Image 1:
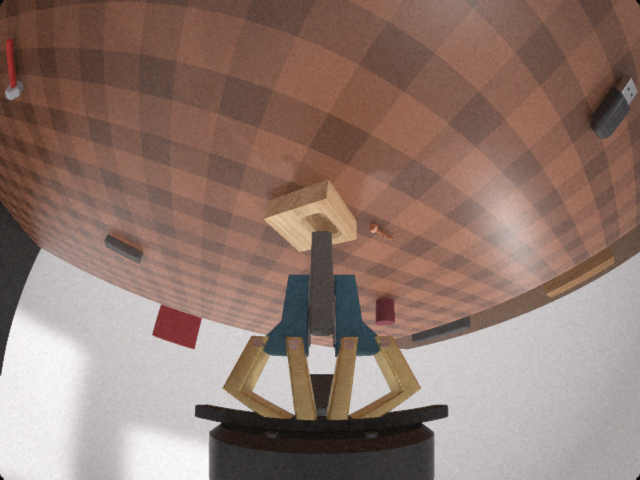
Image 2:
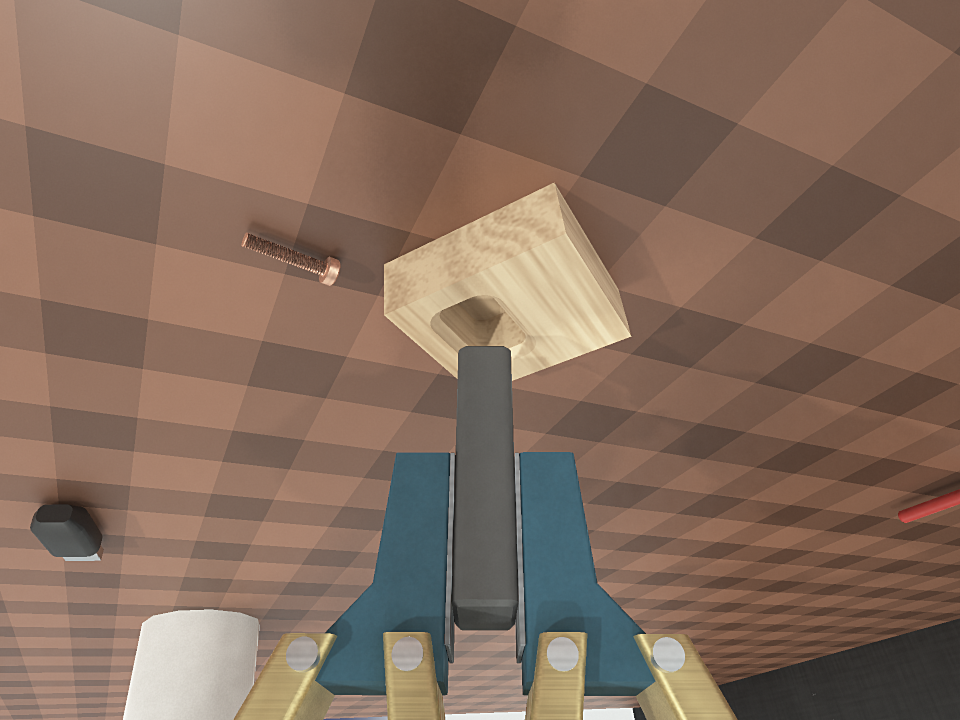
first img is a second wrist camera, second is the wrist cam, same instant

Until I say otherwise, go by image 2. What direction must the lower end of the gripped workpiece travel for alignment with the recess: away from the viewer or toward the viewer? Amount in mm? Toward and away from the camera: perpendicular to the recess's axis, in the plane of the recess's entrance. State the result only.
Toward, 0.4 mm
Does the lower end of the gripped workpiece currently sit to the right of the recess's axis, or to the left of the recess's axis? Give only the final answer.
Left
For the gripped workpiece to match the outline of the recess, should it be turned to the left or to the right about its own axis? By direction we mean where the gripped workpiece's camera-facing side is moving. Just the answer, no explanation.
Left
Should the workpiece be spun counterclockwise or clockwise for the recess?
Counterclockwise
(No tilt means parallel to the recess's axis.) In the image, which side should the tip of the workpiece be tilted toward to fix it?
Left
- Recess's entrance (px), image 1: [321, 227]
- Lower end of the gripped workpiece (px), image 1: [321, 240]
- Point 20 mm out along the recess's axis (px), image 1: [318, 259]
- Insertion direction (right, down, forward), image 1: [0.09, -0.83, 0.55]
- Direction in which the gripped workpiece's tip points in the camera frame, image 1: [0.00, -0.82, 0.57]
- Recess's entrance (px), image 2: [484, 334]
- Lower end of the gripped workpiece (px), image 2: [484, 369]
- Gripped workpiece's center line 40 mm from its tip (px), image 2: [484, 563]
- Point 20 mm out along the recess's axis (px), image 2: [494, 415]
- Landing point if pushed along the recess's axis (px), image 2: [481, 335]
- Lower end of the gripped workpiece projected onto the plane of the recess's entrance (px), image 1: [323, 227]
